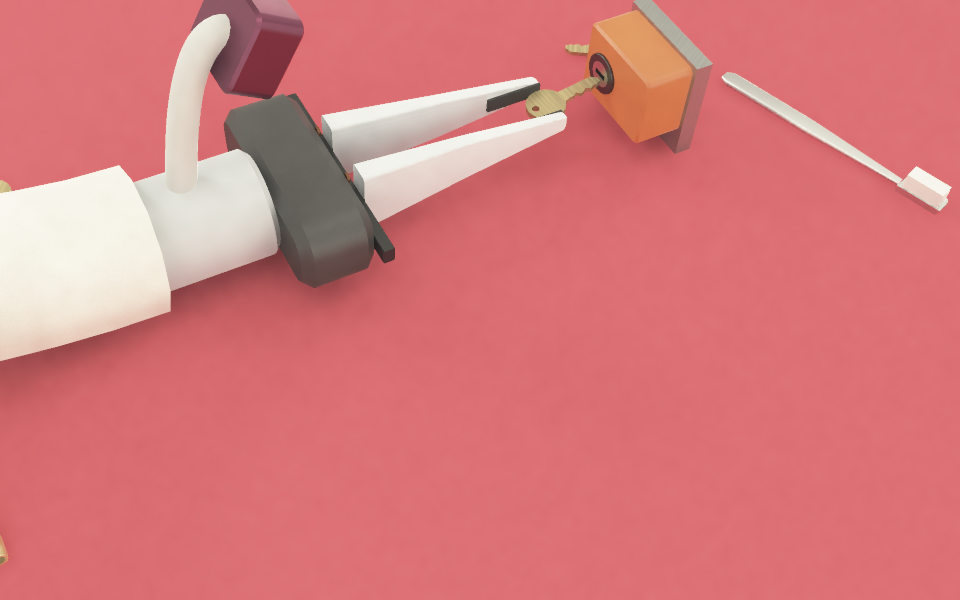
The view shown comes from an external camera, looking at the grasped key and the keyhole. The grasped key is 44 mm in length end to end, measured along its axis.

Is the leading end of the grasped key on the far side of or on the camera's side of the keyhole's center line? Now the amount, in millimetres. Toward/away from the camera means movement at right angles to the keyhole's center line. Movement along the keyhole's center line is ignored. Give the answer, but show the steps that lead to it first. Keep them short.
Tip at (598,80), keyhole at (600,74)
Gap along the axis ≈ 0.4 mm
Pushed straight in, it lands at (599,80)
Its miss has a component of 2.7 px away from the camera
Scale that way ≈ 0.92 px/mm
Offset = 2.7 / 0.92 = 2.9 mm
Answer: 2.9 mm to the far side

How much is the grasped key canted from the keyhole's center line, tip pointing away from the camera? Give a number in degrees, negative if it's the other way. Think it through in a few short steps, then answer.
Tip at (598,80)
30 mm back along its center line: (551,103)
If it were straight, that would be at (549,97)
The difference has a component of 0.8 px away from the camera
At about 0.85 px/mm, that's 0.8 / 0.85 = 0.9 mm
Its rear end leans asin(0.9 / 30) = 2° that way, so its tip points towards the camera
Answer: -2

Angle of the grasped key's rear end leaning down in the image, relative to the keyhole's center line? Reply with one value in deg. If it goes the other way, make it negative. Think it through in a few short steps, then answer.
Tip at (598,80)
30 mm back along its center line: (551,103)
If it were straight, that would be at (549,97)
The difference has a component of 6.7 px down in the image
At about 1.94 px/mm, that's 6.7 / 1.94 = 3.5 mm
Its rear end leans asin(3.5 / 30) = 7° that way, so its tip points up in the image
Answer: 7

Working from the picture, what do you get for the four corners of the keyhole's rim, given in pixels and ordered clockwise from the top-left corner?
(596,67), (604,77), (603,81), (595,71)

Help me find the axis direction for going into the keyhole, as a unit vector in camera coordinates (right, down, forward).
[0.88, -0.35, 0.33]

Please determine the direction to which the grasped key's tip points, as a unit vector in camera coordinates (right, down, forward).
[0.85, -0.45, 0.28]
